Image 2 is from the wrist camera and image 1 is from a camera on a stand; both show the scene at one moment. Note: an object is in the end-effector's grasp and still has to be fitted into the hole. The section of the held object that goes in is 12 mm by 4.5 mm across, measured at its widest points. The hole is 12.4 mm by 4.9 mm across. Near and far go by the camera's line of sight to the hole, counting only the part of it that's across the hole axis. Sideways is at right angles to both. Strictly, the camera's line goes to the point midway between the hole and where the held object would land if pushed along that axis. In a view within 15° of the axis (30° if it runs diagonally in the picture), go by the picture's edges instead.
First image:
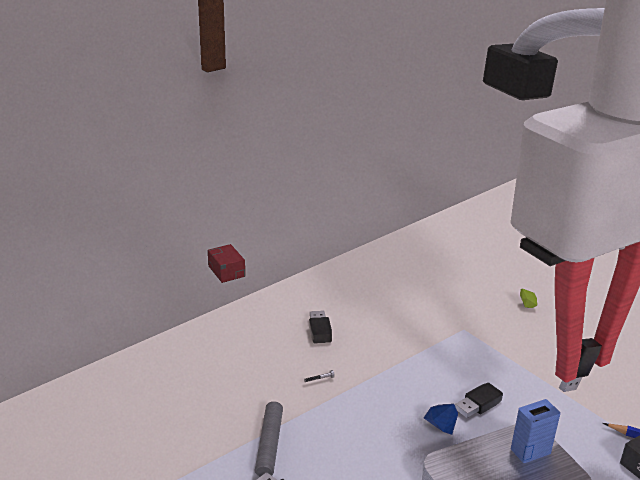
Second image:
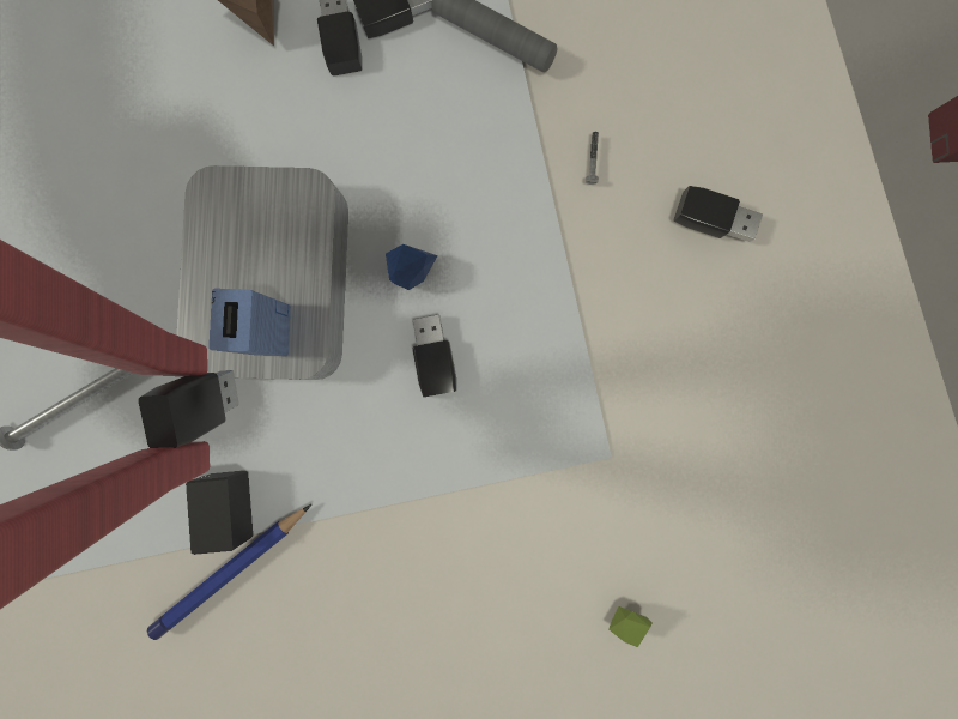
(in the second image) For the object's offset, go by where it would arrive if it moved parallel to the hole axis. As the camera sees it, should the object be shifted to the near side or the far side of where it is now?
the far side
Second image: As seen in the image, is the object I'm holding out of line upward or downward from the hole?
downward
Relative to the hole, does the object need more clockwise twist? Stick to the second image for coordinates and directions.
Yes.
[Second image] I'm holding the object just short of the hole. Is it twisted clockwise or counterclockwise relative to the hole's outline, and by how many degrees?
Counterclockwise, 5.3 degrees.
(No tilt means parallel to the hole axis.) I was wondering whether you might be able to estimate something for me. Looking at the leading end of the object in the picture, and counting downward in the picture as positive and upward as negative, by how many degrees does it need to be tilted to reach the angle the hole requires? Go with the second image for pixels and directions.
+14.6°
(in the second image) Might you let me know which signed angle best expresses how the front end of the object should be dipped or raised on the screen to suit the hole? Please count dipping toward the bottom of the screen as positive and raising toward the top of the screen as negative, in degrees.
+14.6°
